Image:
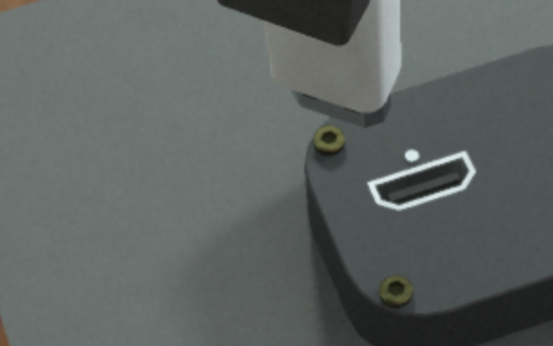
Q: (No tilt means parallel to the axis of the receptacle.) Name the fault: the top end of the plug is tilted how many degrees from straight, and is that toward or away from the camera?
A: 6 degrees toward the camera

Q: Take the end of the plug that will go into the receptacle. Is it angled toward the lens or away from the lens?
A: Away from the lens

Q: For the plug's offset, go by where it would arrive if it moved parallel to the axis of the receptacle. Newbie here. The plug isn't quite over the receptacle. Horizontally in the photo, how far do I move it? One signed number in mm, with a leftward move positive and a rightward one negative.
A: -12.4 mm

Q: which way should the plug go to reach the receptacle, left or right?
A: right

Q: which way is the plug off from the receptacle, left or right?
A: left

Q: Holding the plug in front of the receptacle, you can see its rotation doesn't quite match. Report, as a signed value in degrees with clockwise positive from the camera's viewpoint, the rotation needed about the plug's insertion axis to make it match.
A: -43 degrees

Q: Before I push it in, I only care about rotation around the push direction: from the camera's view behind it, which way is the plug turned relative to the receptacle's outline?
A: Clockwise

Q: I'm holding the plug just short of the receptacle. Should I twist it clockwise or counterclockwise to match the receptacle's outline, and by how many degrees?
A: Counterclockwise, 43 degrees.

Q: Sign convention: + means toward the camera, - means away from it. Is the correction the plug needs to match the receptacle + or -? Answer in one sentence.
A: The correction is -.
